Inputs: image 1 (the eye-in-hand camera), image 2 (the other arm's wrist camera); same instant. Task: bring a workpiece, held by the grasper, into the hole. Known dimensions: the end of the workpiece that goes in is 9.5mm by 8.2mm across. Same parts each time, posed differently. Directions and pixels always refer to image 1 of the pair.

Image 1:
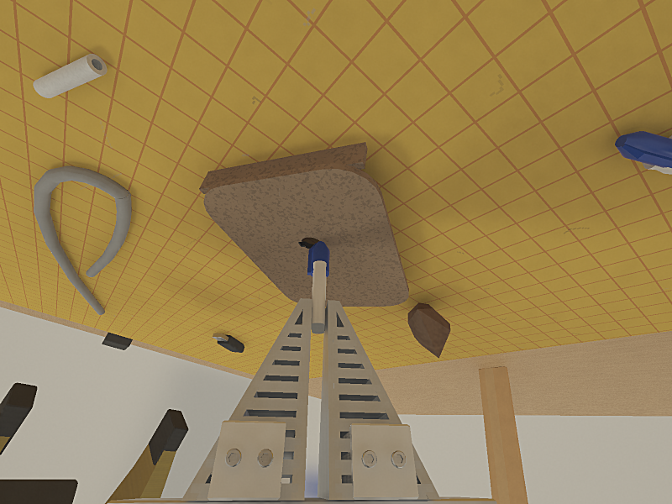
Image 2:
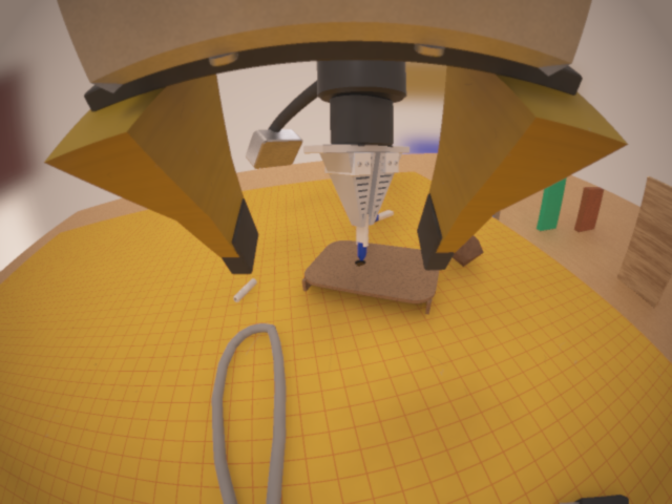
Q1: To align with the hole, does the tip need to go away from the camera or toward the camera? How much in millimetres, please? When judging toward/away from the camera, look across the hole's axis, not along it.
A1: Away, 2.4 mm
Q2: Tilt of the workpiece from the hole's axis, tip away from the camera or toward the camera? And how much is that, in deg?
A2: Away, 5 degrees

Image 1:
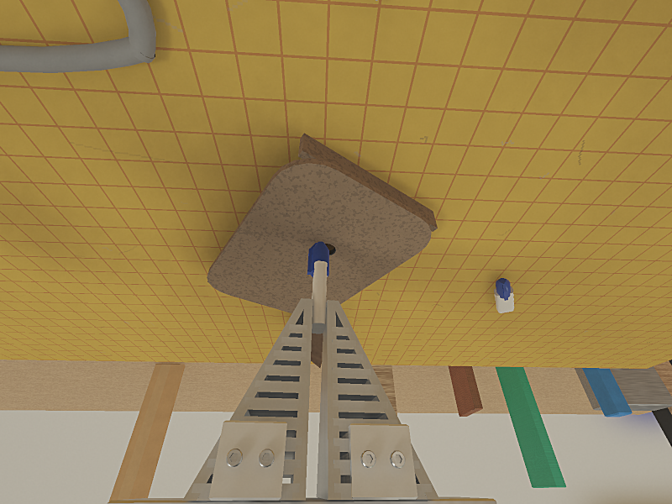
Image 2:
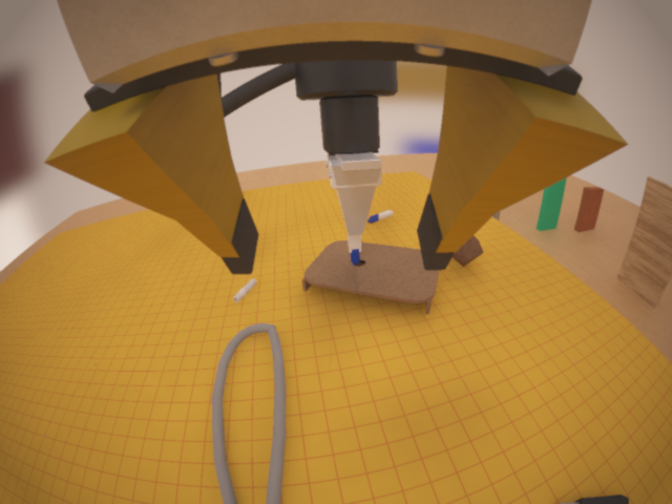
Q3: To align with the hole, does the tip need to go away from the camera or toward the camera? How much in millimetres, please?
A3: Away, 4.9 mm
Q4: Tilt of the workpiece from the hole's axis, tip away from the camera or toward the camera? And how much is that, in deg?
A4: 0 degrees

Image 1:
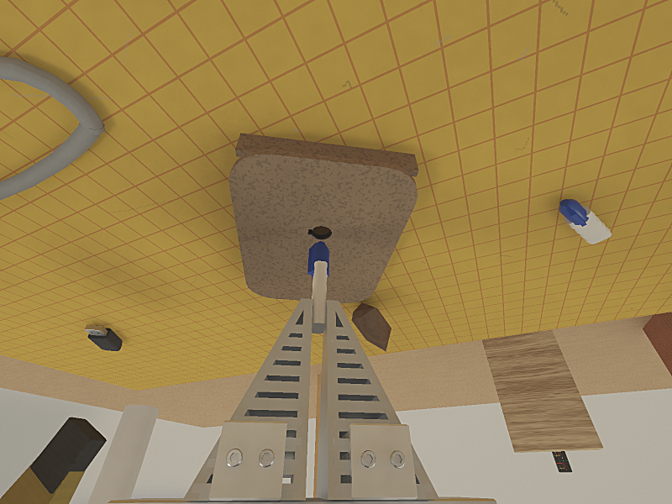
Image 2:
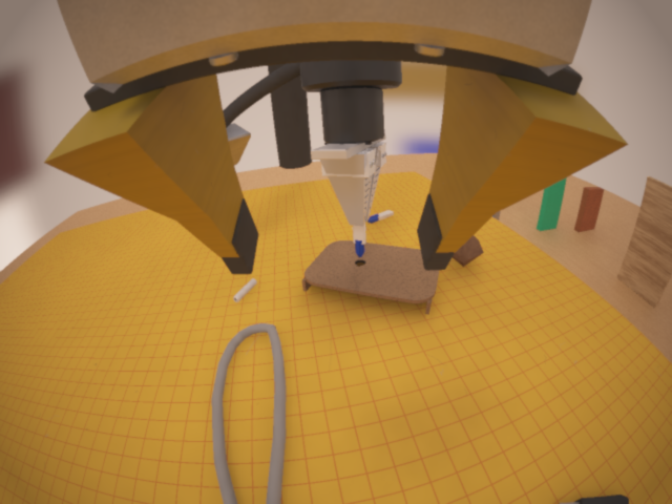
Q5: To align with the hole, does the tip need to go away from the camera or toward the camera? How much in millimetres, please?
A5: 0.0 mm
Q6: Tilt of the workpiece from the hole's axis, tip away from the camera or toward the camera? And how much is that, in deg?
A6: 0 degrees

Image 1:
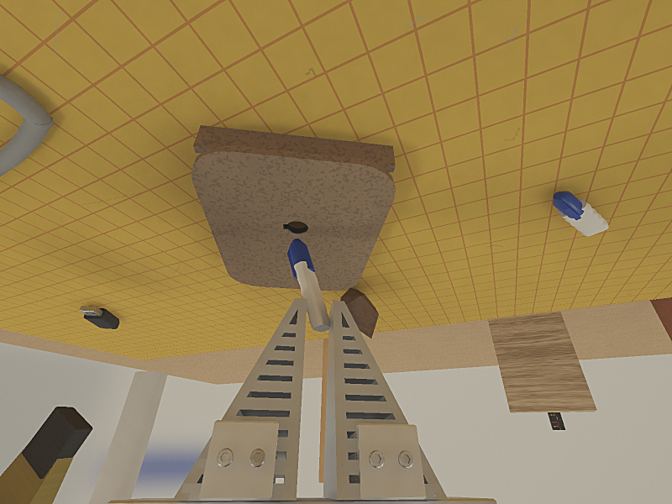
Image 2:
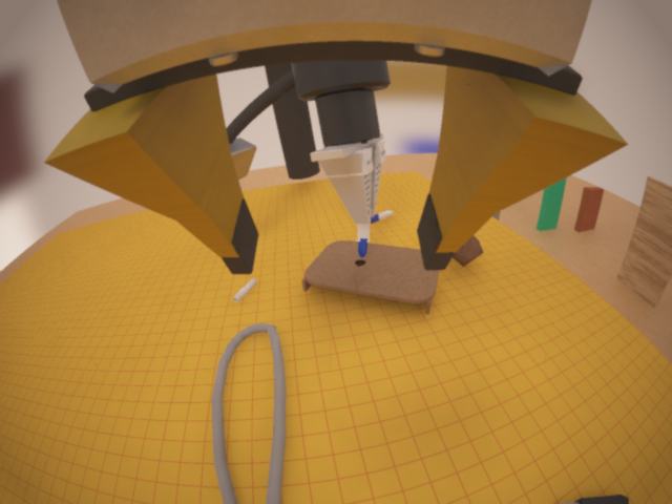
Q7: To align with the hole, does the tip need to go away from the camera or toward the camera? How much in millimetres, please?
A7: Toward, 1.7 mm
